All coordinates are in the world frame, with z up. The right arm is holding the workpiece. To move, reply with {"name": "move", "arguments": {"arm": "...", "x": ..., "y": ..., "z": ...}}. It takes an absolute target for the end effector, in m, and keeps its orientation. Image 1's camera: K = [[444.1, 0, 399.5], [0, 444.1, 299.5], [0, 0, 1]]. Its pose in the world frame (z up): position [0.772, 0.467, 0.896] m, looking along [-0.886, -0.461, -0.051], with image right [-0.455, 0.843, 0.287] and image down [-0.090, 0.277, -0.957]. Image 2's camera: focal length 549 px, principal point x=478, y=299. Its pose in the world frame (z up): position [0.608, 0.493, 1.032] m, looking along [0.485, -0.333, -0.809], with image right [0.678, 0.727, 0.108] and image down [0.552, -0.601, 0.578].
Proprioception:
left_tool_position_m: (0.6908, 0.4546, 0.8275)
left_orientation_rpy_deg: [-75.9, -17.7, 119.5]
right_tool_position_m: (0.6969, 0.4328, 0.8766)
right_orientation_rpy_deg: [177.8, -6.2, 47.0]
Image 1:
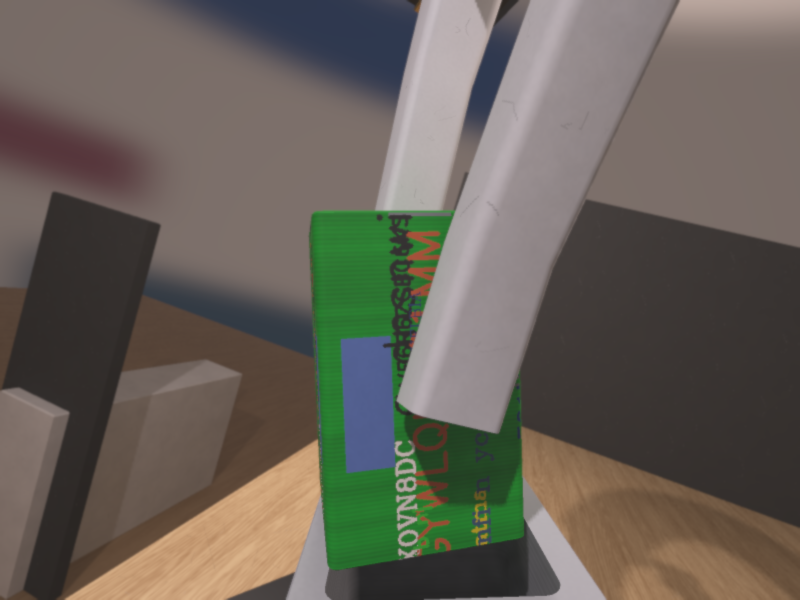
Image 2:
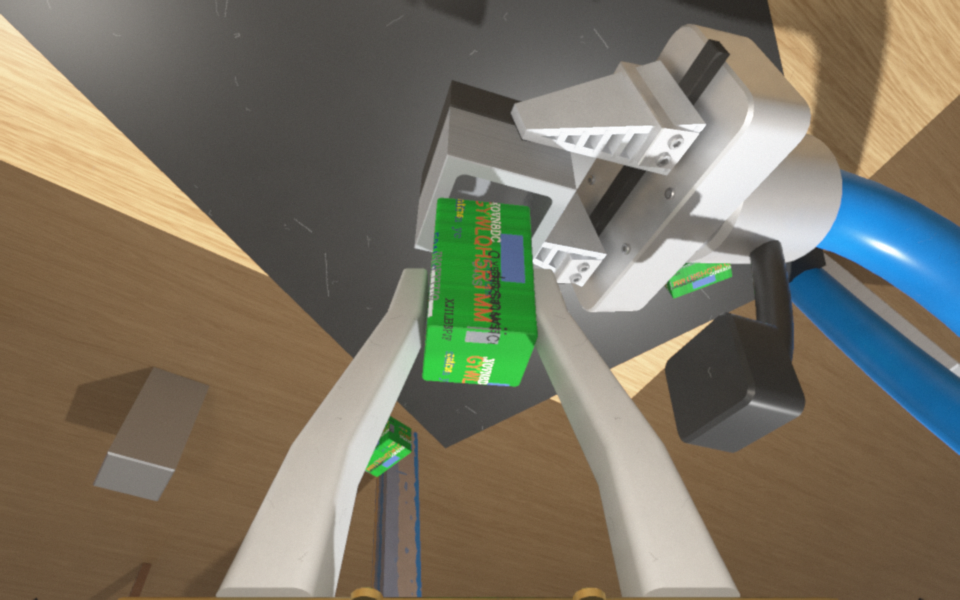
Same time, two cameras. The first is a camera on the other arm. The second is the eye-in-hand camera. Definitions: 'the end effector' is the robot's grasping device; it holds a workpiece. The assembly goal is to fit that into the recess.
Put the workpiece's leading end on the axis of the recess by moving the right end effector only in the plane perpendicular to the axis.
{"name": "move", "arguments": {"arm": "right", "x": 0.6977, "y": 0.4380, "z": 0.8780}}
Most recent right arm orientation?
[177.8, -6.2, 47.0]
